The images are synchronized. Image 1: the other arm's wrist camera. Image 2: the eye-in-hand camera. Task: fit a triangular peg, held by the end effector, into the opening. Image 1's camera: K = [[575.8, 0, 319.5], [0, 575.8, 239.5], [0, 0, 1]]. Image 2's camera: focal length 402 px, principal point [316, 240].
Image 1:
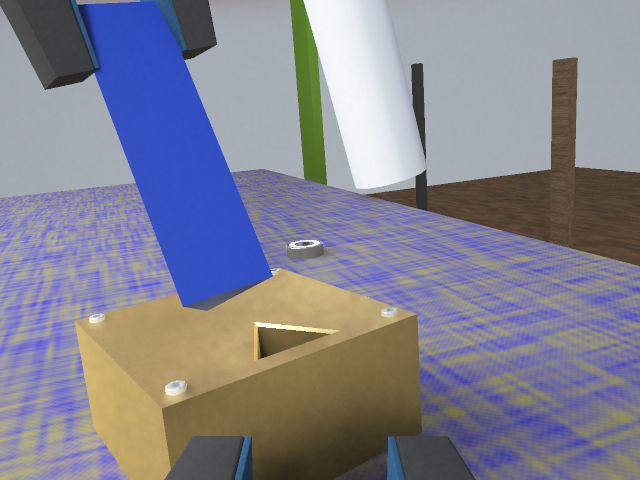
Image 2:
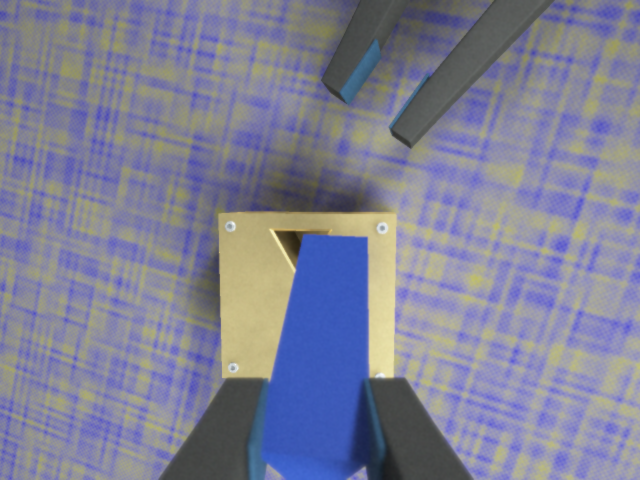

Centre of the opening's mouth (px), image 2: [300, 247]

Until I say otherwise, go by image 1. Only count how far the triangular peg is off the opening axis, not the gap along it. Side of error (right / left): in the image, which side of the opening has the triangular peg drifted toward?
Left
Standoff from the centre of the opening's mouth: 0.0153 m
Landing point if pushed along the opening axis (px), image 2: [340, 246]
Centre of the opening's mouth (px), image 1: [283, 336]
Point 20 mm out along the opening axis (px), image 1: [276, 264]

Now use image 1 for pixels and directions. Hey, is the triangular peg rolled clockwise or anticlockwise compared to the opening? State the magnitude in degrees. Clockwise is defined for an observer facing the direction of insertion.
Clockwise, 2.9°
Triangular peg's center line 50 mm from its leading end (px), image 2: [324, 359]
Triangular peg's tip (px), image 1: [221, 298]

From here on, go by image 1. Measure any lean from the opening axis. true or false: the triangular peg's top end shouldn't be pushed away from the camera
true

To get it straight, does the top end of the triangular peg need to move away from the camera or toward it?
Toward
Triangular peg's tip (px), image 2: [335, 250]
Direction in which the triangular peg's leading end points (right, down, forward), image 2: [0.10, -0.57, 0.82]
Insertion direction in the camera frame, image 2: [0.17, -0.09, 0.98]

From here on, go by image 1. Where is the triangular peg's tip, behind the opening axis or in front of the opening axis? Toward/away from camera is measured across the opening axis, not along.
In front

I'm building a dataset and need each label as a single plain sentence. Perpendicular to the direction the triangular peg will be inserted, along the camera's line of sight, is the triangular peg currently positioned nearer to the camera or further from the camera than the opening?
It is positioned nearer to the camera.
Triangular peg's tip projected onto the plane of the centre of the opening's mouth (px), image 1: [228, 356]
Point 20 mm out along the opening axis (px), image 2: [289, 253]

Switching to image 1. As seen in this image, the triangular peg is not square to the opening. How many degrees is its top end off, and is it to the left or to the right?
15.6 degrees, to the left
